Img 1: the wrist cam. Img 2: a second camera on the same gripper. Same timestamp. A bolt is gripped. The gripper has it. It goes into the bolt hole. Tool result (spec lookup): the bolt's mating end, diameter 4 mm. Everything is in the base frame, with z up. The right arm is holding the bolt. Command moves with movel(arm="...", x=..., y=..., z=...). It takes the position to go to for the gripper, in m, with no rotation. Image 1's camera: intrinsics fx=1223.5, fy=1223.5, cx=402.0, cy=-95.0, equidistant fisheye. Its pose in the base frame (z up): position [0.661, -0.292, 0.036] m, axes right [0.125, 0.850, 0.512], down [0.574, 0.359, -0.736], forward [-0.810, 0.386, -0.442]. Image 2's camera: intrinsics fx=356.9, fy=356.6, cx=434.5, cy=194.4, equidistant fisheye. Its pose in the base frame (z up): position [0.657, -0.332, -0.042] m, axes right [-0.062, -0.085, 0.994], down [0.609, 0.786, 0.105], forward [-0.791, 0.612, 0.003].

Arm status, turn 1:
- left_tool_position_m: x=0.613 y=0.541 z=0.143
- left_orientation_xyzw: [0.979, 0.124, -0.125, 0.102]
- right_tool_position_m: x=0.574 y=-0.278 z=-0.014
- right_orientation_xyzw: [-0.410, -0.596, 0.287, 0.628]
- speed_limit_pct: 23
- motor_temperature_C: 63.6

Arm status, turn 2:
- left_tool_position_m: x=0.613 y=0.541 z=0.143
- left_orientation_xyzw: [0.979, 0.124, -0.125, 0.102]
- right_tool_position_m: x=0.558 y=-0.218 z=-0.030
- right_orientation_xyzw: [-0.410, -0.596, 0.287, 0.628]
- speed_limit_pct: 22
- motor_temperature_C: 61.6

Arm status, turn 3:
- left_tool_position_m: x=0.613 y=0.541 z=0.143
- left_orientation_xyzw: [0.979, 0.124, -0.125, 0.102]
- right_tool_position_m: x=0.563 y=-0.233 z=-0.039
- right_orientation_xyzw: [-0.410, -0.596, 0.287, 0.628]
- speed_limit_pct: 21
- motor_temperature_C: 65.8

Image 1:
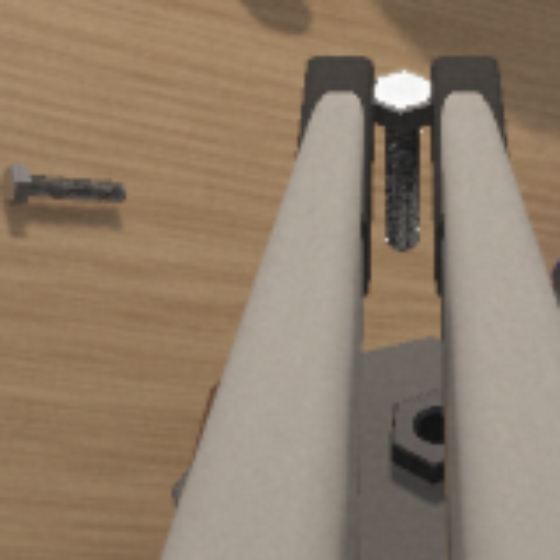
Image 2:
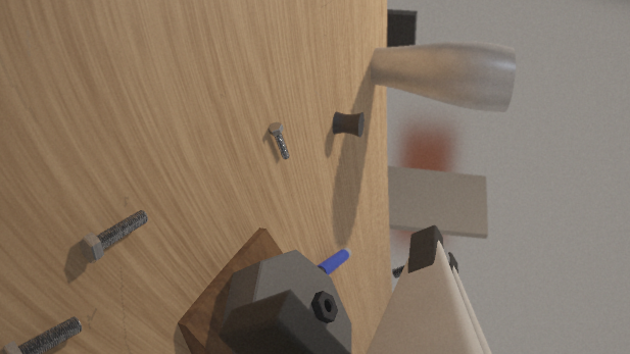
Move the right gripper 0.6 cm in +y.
movel(arm="right", x=0.563, y=-0.227, z=-0.039)

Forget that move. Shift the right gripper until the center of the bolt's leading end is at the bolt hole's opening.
movel(arm="right", x=0.568, y=-0.212, z=-0.066)
